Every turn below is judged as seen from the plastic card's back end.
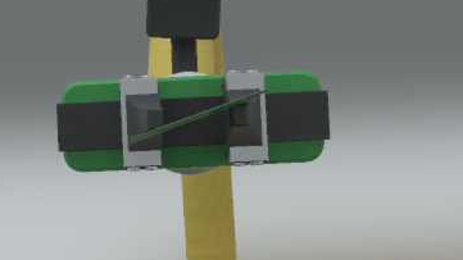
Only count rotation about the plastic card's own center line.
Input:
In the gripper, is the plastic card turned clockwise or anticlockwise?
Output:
clockwise
